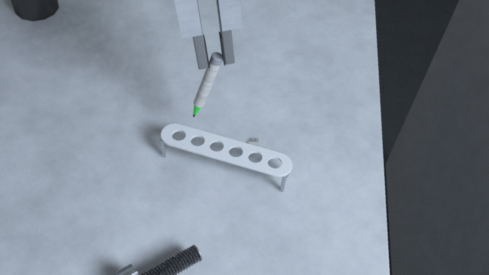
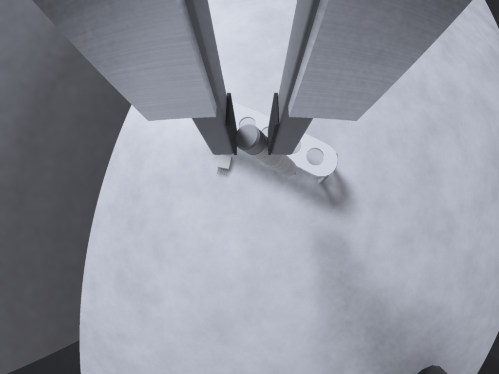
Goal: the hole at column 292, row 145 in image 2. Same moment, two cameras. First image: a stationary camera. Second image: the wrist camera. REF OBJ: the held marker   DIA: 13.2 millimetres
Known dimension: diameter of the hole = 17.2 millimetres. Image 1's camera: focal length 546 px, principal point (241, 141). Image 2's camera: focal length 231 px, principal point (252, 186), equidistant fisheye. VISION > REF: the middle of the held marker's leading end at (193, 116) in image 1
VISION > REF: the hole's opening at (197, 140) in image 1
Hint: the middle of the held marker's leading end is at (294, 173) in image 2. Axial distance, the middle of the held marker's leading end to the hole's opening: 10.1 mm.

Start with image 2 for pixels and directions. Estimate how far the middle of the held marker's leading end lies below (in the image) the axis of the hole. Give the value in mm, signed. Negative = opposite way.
29.5
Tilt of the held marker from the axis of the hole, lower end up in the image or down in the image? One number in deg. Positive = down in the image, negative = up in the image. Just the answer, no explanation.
0
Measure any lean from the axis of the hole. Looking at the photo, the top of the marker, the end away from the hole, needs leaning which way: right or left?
right
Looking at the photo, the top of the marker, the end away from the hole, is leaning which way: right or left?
left
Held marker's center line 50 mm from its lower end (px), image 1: (204, 88)
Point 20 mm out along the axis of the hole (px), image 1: (197, 130)
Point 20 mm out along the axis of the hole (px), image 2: (293, 138)
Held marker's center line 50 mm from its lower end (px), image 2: (278, 160)
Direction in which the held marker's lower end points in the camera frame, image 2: [0.39, 0.12, 0.91]
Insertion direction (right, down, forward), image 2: [0.12, 0.13, 0.98]
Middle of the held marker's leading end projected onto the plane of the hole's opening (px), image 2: (294, 175)
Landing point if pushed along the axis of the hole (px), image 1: (193, 122)
